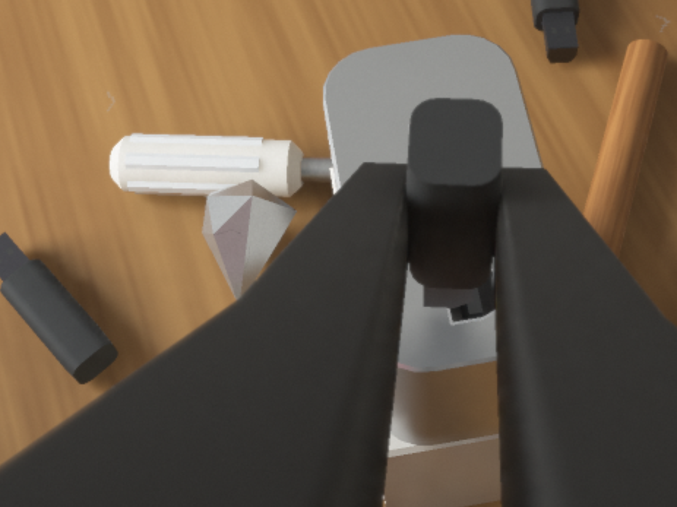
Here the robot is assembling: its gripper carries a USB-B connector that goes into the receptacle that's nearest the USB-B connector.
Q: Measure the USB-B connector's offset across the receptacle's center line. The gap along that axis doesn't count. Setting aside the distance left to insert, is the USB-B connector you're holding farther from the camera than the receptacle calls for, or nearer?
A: Nearer
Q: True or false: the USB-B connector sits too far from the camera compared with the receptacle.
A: False
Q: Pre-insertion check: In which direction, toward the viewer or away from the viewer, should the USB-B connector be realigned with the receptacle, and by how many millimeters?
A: Away from the viewer, 3.2 mm
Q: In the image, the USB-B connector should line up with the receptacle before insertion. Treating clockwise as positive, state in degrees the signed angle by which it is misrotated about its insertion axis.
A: +13°
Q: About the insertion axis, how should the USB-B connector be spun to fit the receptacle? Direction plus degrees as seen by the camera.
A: CCW 13°
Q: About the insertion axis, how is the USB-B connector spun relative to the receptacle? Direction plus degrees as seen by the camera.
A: CW 13°
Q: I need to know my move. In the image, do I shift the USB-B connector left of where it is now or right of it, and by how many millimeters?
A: Right of it, 3.6 mm
